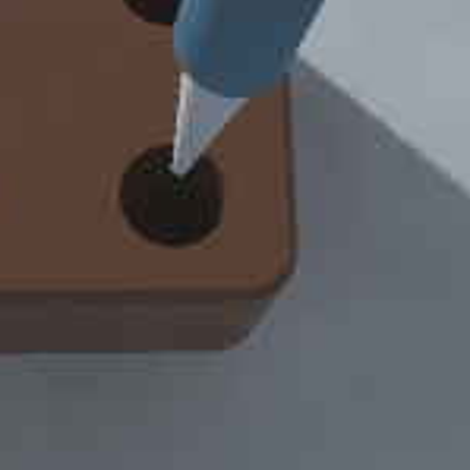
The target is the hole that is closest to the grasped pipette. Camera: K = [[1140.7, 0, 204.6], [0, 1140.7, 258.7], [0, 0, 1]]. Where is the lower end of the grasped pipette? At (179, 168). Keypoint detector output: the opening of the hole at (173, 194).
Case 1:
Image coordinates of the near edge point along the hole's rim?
(161, 245)
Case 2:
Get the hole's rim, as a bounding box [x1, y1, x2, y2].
[119, 144, 226, 246]
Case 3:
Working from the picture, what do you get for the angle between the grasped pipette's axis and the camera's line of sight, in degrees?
22°
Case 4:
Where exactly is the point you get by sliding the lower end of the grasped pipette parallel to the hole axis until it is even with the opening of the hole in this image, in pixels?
(173, 195)
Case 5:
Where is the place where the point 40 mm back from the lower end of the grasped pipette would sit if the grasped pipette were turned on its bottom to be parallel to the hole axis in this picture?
(206, 49)
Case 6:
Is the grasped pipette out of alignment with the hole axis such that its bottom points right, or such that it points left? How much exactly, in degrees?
left, 4°
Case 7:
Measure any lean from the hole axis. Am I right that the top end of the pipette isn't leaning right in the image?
No
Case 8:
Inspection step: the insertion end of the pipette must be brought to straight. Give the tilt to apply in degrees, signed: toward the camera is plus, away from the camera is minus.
-2°
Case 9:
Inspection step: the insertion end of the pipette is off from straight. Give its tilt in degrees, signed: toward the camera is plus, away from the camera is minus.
2°
